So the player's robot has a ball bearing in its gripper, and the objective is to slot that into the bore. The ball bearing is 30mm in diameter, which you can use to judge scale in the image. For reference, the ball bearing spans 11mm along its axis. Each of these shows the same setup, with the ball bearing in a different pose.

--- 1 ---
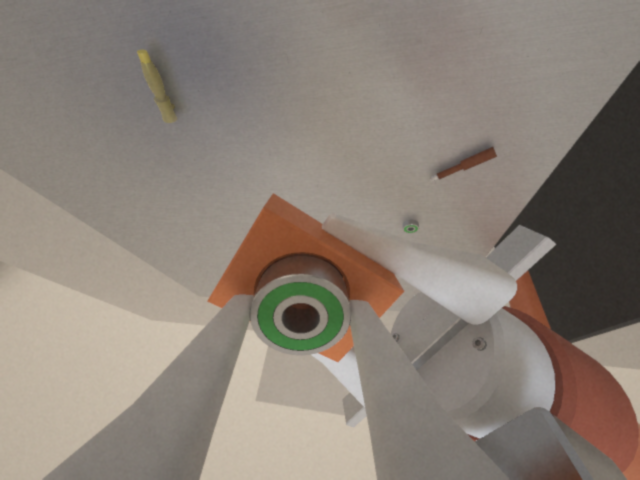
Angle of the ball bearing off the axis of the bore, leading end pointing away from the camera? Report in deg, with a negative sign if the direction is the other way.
0

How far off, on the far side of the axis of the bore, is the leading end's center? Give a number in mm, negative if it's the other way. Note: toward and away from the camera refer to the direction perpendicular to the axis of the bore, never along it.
0.0

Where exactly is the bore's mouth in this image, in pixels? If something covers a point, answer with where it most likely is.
(302, 295)

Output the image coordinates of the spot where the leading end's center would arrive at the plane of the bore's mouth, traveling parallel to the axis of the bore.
(302, 295)

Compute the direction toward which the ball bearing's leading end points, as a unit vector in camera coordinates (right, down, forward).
[-0.03, -0.38, 0.92]

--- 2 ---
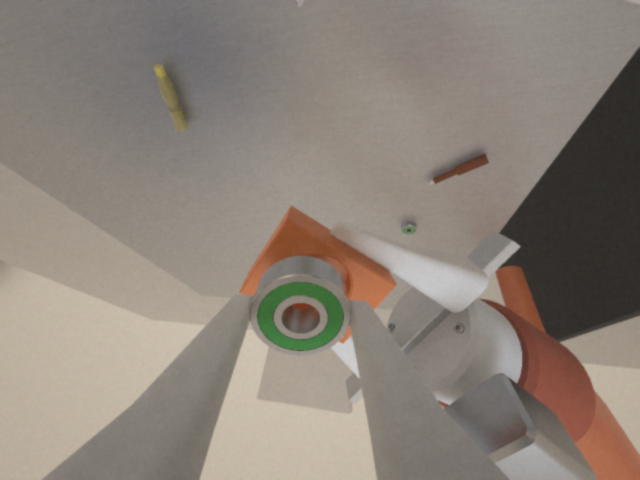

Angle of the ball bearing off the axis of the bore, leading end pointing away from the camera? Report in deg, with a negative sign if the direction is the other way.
0

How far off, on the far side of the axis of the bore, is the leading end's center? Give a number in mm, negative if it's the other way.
-9.3

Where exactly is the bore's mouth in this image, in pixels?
(315, 287)

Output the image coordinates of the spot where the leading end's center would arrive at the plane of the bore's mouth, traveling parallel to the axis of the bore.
(304, 268)

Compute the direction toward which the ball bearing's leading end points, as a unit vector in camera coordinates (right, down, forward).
[-0.03, -0.38, 0.92]

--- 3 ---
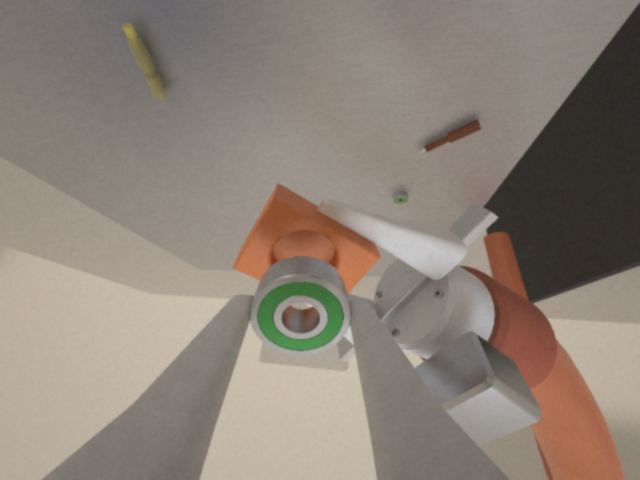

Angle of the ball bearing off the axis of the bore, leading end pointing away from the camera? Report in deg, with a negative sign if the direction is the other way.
7

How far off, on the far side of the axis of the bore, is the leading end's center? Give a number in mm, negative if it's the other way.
-5.7

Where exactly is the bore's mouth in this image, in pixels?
(304, 261)

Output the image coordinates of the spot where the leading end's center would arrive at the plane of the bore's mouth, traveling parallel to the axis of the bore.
(302, 251)

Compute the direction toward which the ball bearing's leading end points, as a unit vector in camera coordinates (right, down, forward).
[-0.03, -0.38, 0.92]

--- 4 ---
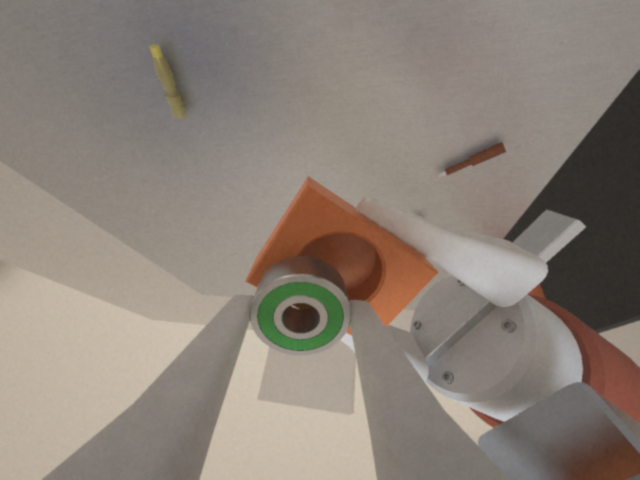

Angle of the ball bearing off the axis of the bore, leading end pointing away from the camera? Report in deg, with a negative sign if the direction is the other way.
0

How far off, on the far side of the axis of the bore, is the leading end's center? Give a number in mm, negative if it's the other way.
5.0

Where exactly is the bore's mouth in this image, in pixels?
(339, 275)

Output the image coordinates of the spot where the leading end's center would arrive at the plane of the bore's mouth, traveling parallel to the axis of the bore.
(302, 289)

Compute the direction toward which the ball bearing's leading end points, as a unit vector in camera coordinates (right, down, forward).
[-0.03, -0.38, 0.92]

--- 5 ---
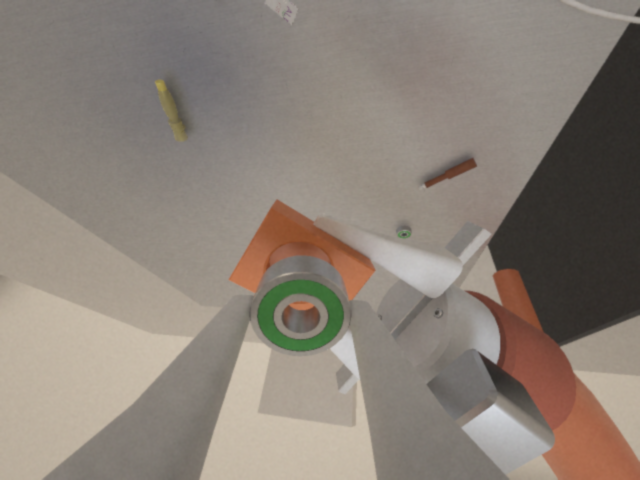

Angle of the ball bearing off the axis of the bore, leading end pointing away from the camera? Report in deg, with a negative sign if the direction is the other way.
0

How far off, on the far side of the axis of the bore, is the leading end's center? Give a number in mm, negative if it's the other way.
-6.9

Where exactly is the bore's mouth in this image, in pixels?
(299, 273)

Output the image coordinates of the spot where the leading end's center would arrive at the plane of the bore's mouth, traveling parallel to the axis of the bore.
(304, 260)

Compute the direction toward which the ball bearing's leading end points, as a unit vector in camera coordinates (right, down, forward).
[-0.04, -0.34, 0.94]

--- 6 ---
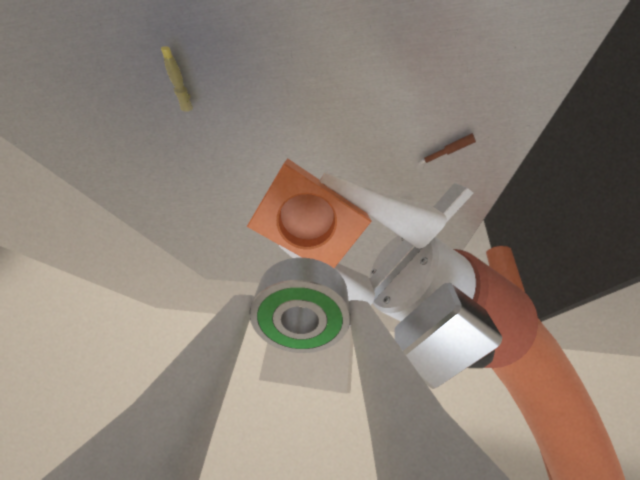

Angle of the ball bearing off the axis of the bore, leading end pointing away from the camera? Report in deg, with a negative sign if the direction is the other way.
-4

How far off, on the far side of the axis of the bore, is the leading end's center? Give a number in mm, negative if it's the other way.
4.7

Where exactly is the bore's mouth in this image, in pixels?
(306, 222)

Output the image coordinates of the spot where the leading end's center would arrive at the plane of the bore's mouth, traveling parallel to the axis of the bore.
(307, 230)

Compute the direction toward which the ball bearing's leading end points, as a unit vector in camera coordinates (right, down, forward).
[0.02, -0.47, 0.88]

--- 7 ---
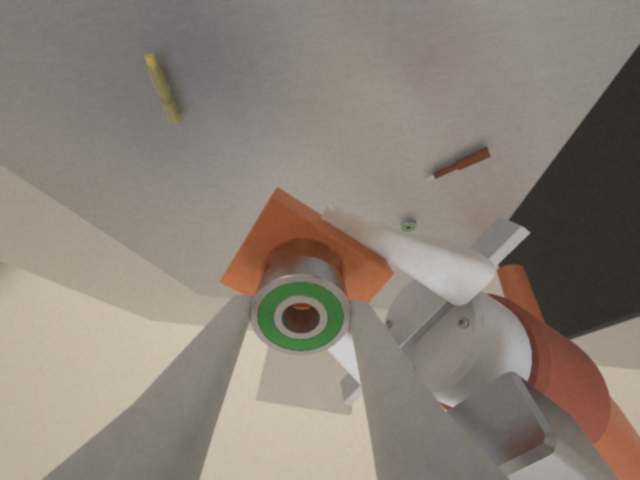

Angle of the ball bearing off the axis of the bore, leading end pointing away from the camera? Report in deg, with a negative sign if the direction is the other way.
0

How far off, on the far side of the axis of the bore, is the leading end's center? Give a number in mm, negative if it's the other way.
0.1

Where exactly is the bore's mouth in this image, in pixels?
(303, 277)

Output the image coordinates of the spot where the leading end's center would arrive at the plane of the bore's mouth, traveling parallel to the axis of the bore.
(303, 277)

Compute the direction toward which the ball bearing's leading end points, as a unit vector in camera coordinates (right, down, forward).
[-0.03, -0.38, 0.92]

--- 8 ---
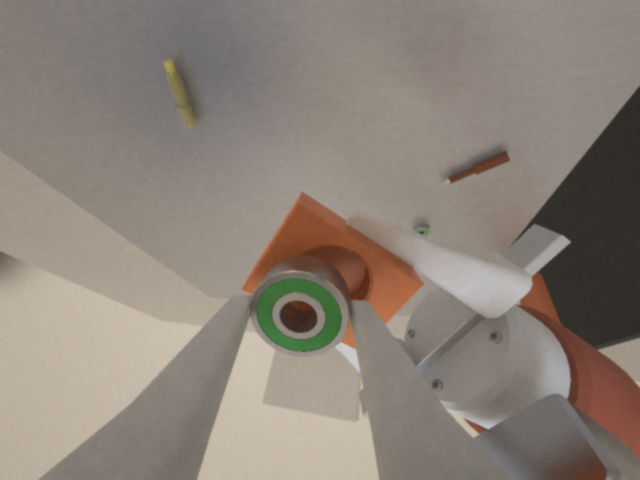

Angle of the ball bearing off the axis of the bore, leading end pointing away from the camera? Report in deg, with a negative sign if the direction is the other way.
3

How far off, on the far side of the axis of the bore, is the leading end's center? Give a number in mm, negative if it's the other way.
0.0

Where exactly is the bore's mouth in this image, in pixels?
(328, 285)

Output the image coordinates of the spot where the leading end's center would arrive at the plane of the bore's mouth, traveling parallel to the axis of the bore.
(306, 284)

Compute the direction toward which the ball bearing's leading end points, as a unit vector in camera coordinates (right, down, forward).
[0.10, -0.32, 0.94]
